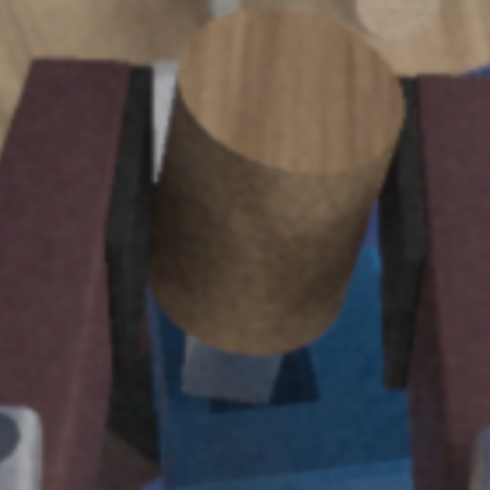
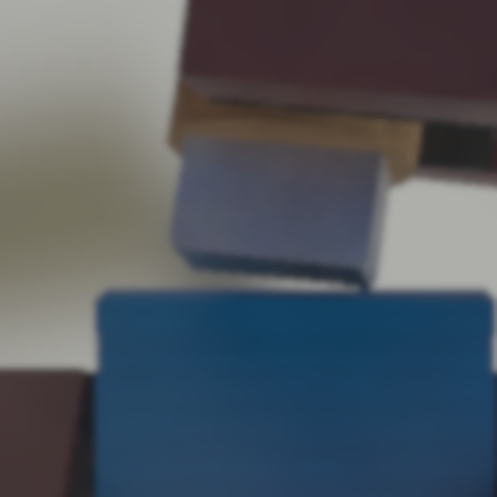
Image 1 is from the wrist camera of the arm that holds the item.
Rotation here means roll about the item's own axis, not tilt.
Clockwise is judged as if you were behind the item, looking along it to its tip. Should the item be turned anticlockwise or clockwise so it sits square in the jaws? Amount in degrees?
anticlockwise, 0.1 degrees
